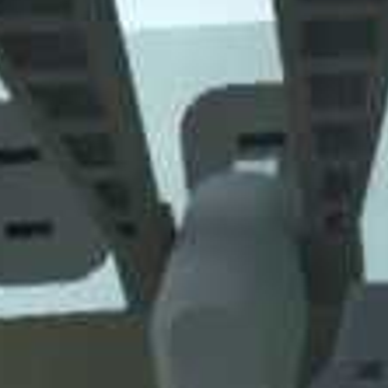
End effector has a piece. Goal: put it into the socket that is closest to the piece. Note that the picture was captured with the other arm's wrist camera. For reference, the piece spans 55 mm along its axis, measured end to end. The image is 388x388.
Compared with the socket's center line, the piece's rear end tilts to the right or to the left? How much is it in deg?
1° left
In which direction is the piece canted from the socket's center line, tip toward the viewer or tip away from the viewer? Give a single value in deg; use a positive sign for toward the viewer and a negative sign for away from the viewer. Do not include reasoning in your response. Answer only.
0
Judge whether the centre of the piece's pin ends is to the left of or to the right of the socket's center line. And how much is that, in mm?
0 mm
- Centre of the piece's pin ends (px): [260, 202]
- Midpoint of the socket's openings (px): [267, 178]
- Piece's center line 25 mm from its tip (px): [244, 273]
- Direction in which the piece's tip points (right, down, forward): [-0.03, -0.42, 0.91]
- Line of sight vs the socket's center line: 24°
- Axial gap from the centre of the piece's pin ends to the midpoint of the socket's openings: 14 mm
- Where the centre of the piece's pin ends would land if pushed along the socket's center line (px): [266, 167]
